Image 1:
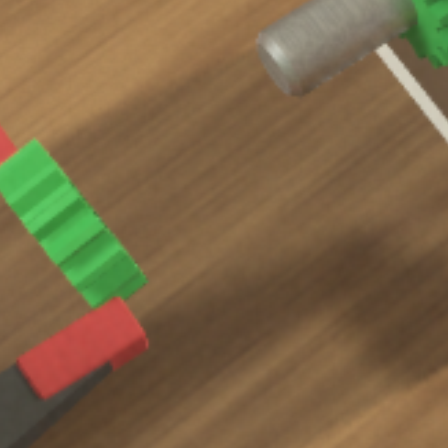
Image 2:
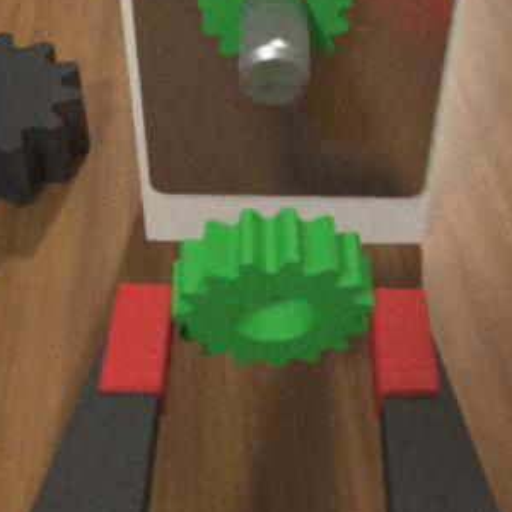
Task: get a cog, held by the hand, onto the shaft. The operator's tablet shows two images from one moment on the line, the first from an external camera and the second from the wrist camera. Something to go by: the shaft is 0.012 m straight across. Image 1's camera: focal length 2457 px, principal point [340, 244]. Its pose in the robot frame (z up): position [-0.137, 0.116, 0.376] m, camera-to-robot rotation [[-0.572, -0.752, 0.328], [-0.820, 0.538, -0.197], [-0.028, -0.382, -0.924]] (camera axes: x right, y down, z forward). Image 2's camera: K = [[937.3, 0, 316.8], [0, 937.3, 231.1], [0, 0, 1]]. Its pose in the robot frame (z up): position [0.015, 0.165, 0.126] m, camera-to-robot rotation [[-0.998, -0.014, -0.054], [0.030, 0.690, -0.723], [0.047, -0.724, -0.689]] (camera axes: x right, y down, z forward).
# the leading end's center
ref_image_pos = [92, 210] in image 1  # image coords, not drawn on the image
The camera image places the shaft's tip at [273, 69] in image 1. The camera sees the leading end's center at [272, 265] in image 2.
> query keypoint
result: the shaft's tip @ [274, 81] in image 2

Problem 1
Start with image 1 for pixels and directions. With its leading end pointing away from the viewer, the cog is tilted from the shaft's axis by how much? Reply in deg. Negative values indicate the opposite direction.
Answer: -8

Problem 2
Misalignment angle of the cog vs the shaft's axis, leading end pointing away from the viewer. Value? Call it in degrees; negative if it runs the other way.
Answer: -8

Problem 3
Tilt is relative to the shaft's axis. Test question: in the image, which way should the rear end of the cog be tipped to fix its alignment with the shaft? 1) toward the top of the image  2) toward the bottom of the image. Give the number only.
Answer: 1

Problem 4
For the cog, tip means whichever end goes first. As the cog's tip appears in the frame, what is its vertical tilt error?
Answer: Tip tilted up

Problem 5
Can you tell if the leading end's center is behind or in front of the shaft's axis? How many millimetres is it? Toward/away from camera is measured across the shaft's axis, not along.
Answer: Behind, 8 mm

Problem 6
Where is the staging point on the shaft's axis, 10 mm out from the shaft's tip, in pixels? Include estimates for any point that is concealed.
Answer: [219, 103]

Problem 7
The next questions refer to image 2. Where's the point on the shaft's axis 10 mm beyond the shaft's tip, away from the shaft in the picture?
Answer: [274, 117]

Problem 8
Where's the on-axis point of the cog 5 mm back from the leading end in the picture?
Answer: [273, 294]

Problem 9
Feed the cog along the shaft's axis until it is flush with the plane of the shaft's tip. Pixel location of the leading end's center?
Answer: [273, 122]

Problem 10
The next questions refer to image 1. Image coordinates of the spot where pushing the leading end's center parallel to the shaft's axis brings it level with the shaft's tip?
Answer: [275, 93]

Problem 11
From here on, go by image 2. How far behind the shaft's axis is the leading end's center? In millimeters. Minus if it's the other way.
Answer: 9

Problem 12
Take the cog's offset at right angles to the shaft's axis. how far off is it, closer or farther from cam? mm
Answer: farther, 9 mm

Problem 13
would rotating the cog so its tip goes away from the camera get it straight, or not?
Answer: yes

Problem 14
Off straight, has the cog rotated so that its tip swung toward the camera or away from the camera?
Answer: Toward the camera
